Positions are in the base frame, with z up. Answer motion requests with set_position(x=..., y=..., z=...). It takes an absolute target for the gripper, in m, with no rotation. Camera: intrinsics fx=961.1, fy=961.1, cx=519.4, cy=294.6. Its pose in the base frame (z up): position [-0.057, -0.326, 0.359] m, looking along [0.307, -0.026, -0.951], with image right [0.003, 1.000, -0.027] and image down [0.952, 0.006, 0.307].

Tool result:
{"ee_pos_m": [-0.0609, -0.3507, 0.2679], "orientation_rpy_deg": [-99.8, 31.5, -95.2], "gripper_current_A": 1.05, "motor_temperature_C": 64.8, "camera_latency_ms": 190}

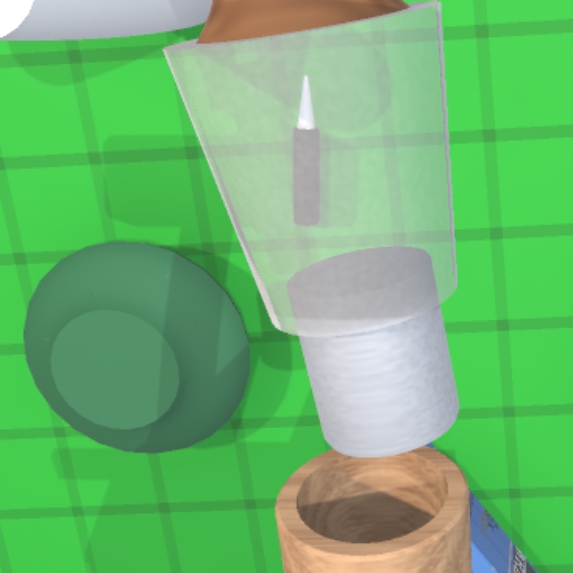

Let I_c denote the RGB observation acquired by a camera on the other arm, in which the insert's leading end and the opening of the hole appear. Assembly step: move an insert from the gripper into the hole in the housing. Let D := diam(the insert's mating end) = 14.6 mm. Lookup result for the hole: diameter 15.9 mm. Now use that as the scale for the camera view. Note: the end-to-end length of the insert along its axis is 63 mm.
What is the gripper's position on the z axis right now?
0.2679
